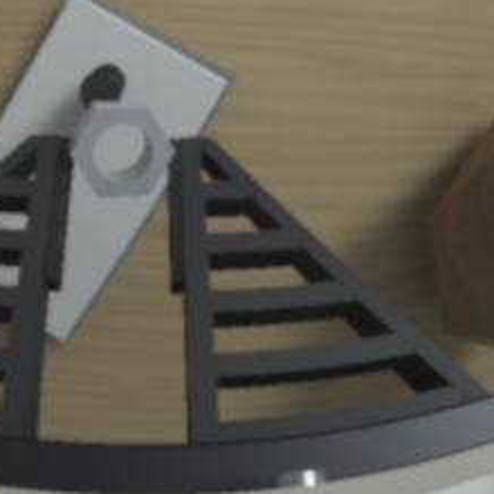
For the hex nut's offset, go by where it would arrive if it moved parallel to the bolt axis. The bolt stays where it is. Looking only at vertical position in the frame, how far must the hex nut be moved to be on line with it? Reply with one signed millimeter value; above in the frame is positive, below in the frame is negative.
+5.5 mm

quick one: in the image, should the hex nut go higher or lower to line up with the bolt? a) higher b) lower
a

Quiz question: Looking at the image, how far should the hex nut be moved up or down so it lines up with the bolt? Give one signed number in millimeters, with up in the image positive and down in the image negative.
+5.5 mm

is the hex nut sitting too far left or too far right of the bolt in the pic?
too far right

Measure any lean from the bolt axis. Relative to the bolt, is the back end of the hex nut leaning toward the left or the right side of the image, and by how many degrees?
Toward the right side, 11 degrees

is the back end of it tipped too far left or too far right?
right

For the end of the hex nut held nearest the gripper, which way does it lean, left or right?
right
